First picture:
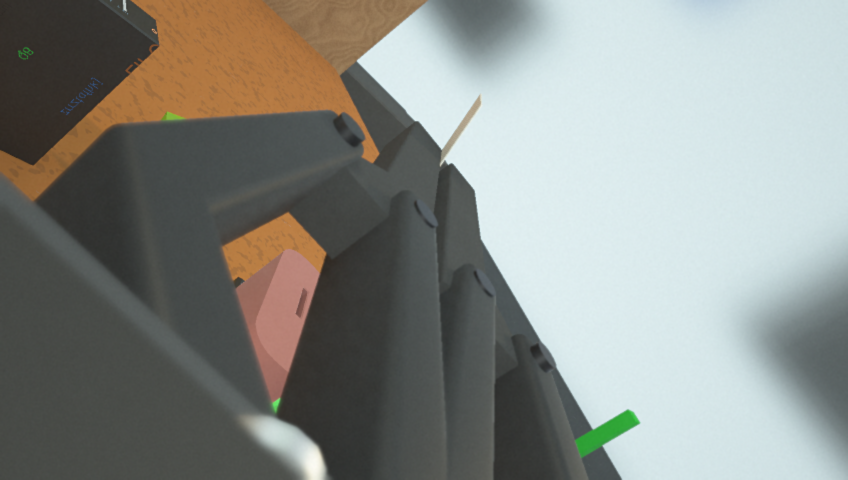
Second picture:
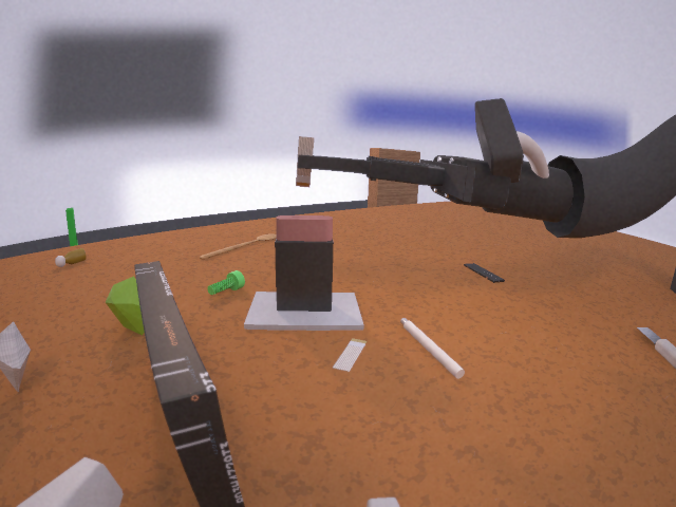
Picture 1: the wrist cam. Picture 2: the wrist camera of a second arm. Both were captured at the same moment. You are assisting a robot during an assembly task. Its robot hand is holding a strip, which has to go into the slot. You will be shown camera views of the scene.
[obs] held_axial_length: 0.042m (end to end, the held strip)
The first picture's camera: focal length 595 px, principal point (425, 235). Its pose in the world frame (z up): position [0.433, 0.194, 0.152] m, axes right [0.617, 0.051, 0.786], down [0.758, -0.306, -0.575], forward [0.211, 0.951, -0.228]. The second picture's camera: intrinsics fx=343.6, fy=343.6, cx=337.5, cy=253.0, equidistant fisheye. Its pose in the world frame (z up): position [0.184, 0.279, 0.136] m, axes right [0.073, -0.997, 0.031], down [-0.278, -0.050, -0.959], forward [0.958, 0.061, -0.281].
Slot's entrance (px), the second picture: (300, 217)
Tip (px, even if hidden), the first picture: (379, 248)
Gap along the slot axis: 25.0 mm
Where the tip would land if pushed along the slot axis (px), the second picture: (302, 217)
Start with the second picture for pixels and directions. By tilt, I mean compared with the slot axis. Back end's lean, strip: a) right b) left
a
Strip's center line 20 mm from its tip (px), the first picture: (424, 182)
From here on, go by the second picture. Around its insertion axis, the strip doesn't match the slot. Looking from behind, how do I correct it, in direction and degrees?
Counter-clockwise by 5°
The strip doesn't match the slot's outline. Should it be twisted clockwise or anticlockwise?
anticlockwise
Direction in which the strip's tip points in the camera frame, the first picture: [-0.54, 0.75, 0.38]
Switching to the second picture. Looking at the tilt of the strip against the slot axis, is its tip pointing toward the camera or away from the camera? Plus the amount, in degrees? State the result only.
19° away
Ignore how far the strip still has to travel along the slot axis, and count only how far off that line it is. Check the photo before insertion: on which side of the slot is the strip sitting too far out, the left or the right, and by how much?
The right, 1.8 mm
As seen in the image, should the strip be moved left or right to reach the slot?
Left
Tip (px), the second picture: (302, 186)
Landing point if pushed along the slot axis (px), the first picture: (301, 305)
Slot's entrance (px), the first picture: (302, 302)
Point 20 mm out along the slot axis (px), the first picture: (363, 256)
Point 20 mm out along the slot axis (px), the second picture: (300, 192)
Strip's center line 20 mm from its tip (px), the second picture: (304, 163)
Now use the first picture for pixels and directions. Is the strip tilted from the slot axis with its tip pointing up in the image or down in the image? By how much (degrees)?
17° down
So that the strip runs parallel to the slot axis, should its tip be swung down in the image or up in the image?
Up
